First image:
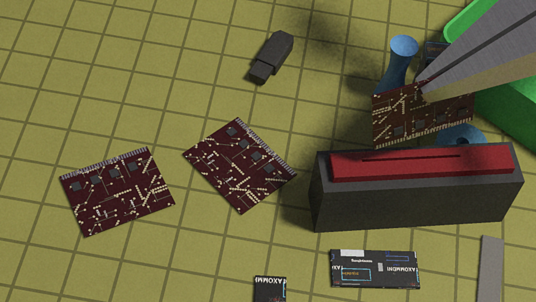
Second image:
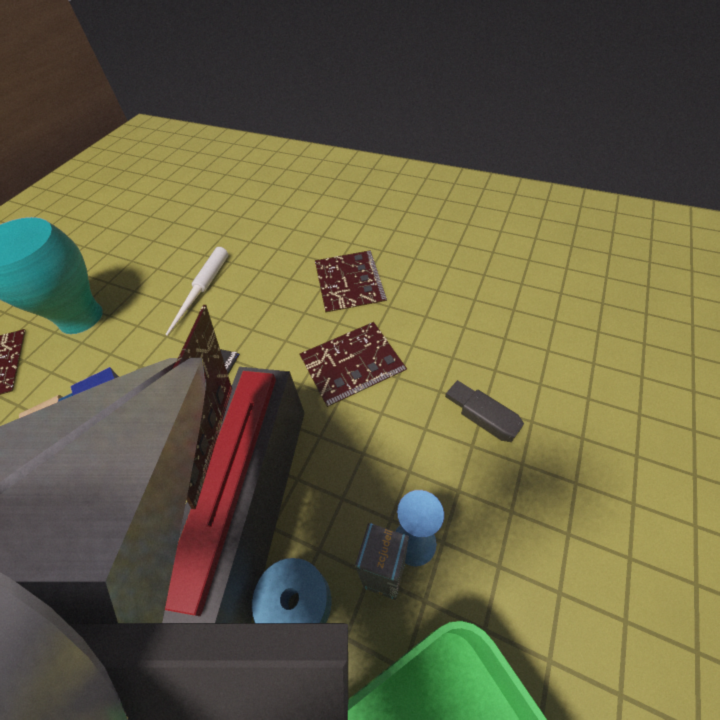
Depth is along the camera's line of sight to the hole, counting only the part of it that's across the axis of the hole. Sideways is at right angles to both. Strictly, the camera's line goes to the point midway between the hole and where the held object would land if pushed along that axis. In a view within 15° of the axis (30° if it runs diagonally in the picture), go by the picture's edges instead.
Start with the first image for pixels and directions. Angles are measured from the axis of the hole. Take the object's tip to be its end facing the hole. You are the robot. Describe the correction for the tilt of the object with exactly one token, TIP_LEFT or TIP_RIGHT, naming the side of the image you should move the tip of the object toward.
TIP_LEFT

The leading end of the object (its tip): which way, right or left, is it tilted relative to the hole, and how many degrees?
Right, 11°

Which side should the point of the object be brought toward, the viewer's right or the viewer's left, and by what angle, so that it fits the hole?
The viewer's left, 11°

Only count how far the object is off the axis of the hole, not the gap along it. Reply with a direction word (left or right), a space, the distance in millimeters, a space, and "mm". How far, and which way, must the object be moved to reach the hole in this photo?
left 1.6 mm

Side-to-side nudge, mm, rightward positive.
-1.6 mm

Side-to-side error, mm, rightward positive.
1.6 mm

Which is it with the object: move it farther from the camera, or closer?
Move it closer to the camera, 1.5 mm.

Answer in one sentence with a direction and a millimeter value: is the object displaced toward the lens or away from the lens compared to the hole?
It is displaced 1.5 mm away from the lens.

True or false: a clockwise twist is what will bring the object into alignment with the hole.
True

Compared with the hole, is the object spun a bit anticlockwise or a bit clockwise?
anticlockwise
